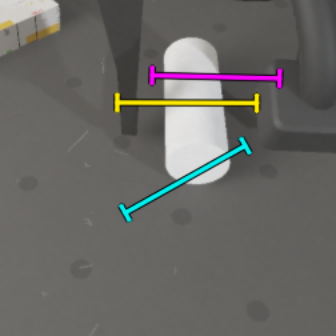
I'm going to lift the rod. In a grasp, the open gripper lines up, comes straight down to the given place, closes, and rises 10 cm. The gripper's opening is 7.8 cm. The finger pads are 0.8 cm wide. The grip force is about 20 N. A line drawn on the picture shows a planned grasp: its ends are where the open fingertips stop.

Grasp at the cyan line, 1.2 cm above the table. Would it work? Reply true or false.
false
